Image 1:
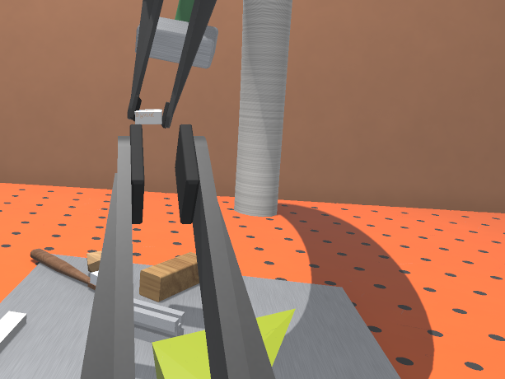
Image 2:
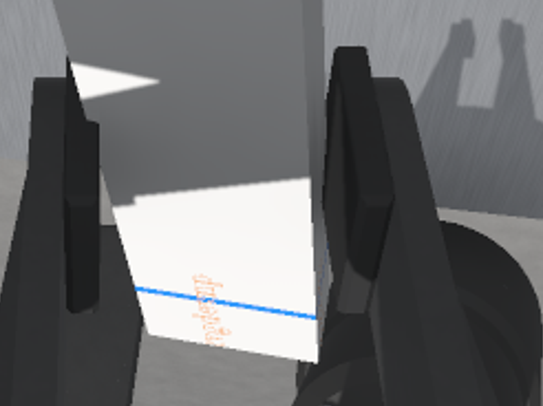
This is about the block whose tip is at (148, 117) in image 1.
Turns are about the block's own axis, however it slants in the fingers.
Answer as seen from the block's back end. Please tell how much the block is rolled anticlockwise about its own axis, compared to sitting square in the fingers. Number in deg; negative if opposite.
-13.3
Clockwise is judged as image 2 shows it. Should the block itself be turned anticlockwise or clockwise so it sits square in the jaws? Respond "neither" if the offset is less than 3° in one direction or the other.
anticlockwise
